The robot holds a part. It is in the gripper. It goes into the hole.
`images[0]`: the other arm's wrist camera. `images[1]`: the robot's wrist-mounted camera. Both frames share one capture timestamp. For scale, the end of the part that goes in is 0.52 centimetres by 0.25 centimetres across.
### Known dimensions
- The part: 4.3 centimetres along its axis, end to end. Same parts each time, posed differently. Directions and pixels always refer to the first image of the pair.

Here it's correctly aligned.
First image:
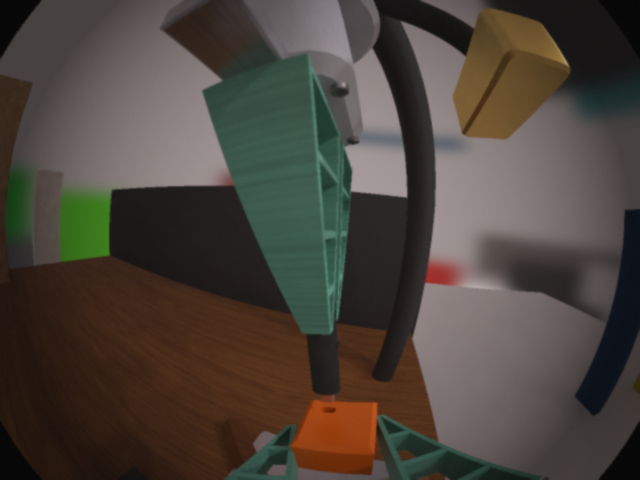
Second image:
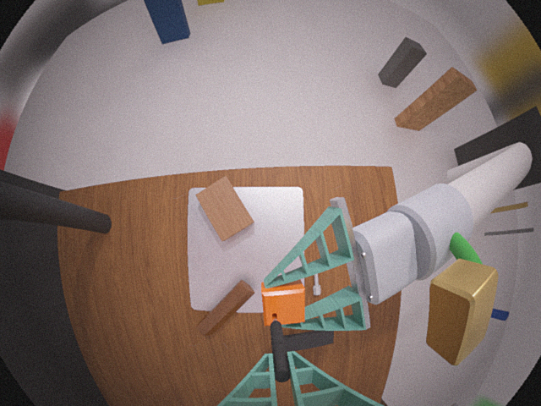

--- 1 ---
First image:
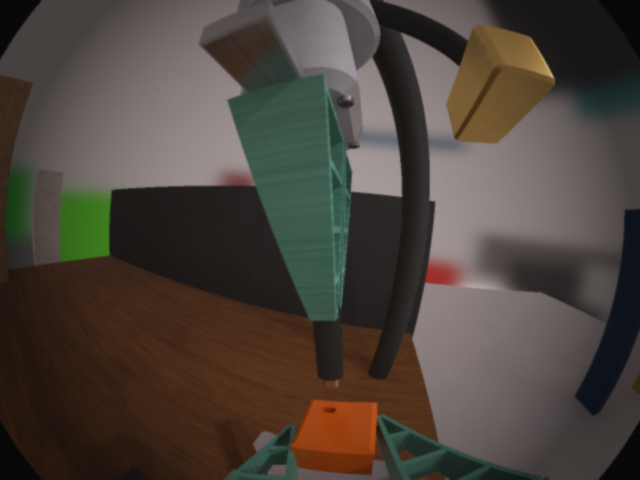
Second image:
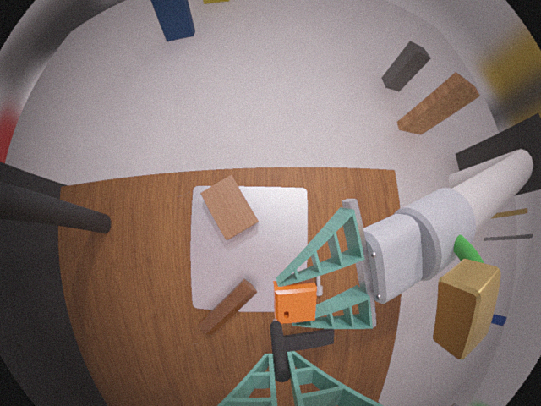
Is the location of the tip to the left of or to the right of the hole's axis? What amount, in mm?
Right, 2.0 mm
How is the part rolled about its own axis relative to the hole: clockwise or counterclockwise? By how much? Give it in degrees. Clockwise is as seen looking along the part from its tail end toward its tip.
Counterclockwise, 1°
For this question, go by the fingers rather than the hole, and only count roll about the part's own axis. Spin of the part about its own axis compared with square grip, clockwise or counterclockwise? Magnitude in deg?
0°
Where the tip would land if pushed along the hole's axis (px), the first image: (332, 397)
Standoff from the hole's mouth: 6.5 mm

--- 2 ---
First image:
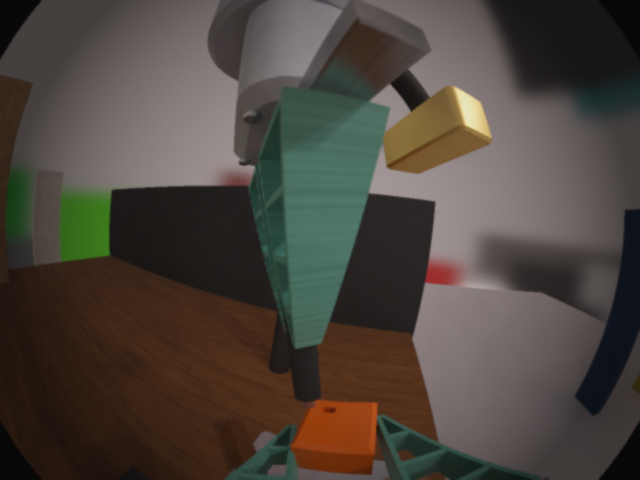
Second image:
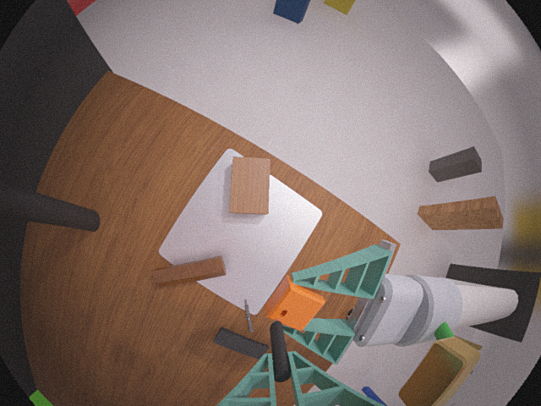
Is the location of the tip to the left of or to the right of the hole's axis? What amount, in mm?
Left, 6.9 mm
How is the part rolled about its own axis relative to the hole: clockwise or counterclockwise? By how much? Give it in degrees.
Counterclockwise, 11°
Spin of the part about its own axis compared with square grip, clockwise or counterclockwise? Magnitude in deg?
Clockwise, 23°
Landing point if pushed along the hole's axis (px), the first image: (309, 406)
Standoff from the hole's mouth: 0.2 mm

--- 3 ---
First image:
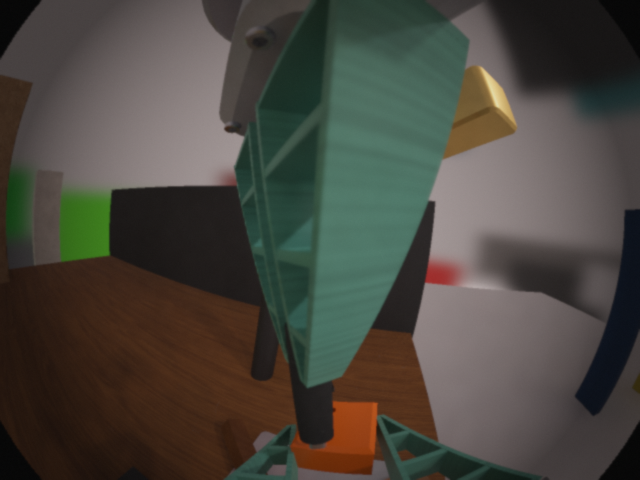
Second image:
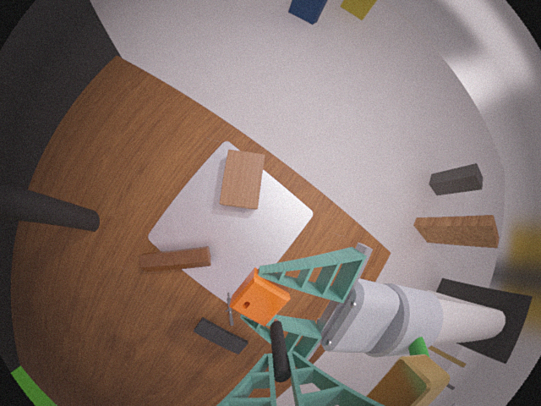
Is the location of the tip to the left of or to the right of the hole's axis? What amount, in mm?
Left, 4.7 mm
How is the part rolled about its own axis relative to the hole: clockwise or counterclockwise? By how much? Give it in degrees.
Counterclockwise, 22°
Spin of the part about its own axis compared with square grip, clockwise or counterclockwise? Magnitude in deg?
Clockwise, 18°
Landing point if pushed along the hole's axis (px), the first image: (318, 450)
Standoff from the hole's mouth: 2.4 mm

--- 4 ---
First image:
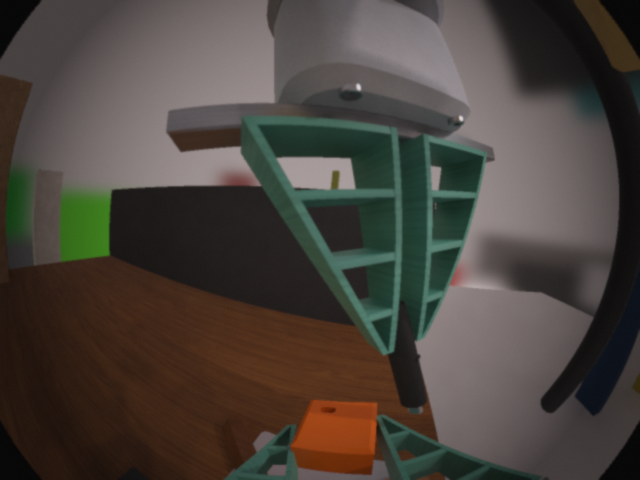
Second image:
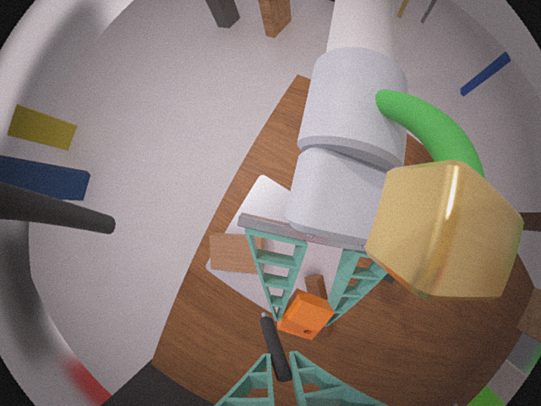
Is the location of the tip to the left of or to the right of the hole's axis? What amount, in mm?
Right, 31.9 mm
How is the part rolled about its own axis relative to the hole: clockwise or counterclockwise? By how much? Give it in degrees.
Clockwise, 29°
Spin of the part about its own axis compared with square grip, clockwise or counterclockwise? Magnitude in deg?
Counterclockwise, 28°
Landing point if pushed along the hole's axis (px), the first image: (415, 413)
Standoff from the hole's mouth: 0.8 mm
